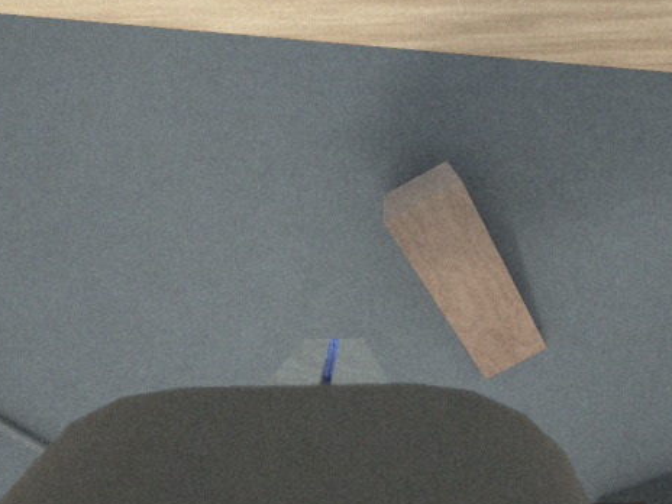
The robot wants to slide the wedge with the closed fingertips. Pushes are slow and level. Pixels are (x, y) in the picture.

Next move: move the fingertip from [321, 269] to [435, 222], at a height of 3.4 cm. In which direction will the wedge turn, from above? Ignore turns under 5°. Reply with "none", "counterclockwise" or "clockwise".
clockwise

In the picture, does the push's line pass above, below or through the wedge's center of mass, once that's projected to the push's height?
Above it

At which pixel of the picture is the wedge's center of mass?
[456, 256]

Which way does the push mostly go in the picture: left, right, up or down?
right
